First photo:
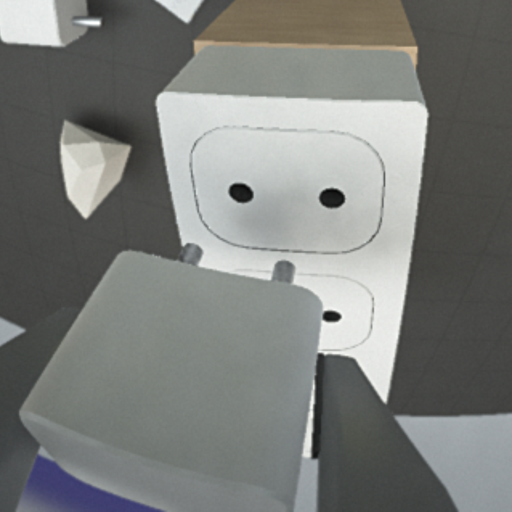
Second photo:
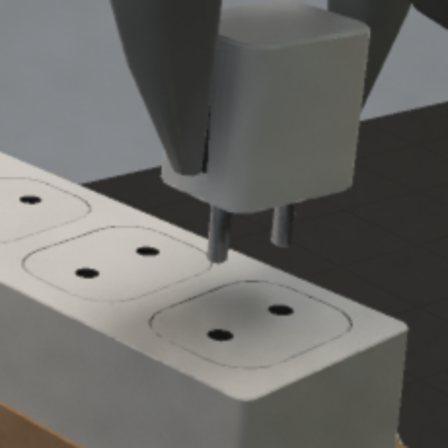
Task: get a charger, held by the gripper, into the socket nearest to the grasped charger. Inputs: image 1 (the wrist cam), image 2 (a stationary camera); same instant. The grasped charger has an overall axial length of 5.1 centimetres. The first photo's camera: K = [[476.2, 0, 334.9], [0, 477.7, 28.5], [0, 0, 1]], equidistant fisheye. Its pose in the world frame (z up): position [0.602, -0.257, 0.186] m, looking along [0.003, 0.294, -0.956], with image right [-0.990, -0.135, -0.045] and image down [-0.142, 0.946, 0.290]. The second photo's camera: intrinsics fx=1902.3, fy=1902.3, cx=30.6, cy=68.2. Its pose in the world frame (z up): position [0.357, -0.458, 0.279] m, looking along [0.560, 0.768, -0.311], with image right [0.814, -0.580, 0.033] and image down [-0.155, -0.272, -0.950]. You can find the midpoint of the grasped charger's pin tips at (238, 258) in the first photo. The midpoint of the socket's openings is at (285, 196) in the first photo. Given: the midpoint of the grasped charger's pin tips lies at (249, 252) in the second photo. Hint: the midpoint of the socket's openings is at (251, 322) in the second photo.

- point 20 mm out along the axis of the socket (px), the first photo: (270, 263)
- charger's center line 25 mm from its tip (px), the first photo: (203, 356)
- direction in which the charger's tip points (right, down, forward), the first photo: [0.09, -0.29, 0.95]
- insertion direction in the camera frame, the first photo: [0.04, -0.29, 0.96]
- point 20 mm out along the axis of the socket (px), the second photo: (257, 233)
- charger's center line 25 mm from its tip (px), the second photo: (261, 140)
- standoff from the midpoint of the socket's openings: 0.011 m
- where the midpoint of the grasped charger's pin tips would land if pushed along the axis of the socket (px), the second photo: (245, 297)
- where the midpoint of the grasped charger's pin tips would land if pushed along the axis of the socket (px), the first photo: (248, 225)
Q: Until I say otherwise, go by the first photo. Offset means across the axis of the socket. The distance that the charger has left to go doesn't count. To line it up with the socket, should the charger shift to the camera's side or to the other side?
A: the camera's side
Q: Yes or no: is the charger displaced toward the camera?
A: No
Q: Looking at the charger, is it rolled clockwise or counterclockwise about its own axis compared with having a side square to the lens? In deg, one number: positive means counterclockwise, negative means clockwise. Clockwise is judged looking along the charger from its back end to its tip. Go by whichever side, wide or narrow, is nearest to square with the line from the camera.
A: 15
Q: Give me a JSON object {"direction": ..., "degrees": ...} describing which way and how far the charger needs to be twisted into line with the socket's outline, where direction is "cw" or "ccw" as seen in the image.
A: {"direction": "ccw", "degrees": 5}
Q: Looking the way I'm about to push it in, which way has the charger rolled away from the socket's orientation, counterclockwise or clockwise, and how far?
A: Clockwise, 5°.
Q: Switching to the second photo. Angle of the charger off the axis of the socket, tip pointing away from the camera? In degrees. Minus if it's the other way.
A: -2
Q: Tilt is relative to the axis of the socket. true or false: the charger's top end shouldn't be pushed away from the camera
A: true
